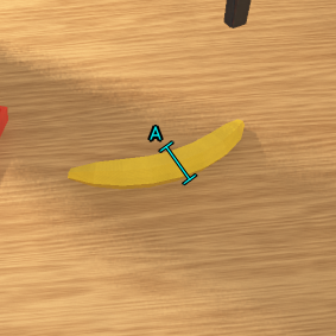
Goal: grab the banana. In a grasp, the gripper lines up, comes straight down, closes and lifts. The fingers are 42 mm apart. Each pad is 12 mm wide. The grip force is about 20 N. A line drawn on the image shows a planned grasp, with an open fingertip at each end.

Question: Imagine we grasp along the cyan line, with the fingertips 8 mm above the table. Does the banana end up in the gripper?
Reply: Yes
